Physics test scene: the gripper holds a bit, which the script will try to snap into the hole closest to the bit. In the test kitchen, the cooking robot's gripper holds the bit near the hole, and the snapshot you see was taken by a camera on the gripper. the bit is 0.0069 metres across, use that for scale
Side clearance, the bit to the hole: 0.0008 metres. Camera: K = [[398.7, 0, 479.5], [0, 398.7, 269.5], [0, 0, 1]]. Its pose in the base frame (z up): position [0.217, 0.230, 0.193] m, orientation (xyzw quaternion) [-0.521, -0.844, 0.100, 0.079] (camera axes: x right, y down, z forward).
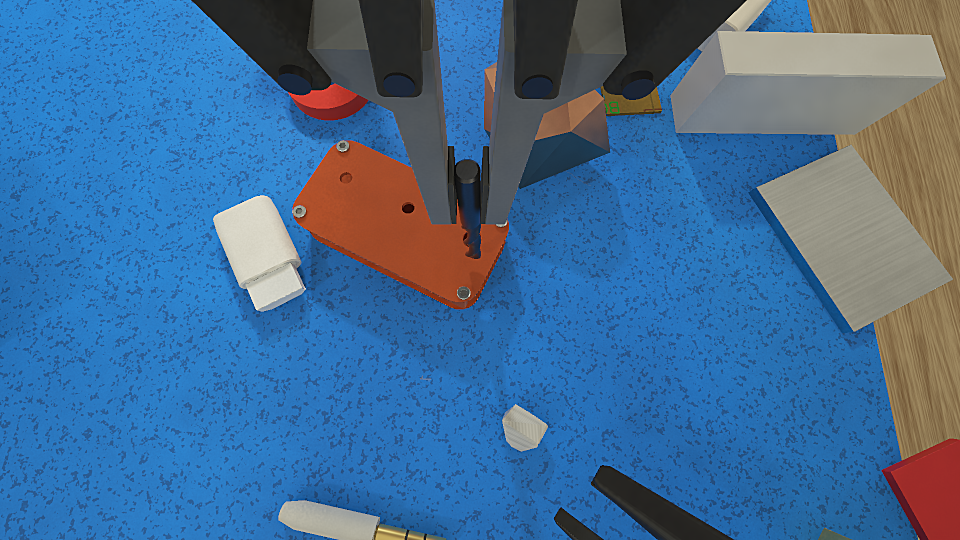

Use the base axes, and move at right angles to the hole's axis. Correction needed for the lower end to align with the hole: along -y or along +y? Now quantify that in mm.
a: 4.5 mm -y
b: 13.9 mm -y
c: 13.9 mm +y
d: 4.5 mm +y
a

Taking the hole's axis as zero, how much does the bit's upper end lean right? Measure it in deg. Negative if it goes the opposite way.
-2

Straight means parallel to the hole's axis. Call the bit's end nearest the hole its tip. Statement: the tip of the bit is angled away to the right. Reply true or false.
true

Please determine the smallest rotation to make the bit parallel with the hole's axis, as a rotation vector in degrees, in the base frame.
[-1, -1, 0]

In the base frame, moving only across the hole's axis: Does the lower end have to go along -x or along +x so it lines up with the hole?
-x

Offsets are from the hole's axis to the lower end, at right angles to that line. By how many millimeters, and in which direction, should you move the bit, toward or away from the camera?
9.2 mm away from the camera

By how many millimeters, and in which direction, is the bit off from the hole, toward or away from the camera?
9.2 mm toward the camera

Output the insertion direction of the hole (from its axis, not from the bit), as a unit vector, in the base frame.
[0.00, 0.00, -1.00]

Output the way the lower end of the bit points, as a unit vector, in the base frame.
[-0.02, 0.02, -1.00]

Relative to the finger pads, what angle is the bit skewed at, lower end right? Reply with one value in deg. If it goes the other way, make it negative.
2
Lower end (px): (473, 255)
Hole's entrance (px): (472, 238)
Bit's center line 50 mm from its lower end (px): (469, 210)
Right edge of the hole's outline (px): (481, 238)
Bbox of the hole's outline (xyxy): [463, 229, 481, 247]
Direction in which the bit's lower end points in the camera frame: [0.00, 0.24, 0.97]
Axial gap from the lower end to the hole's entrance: 5.0 mm
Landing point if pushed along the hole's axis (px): (473, 258)
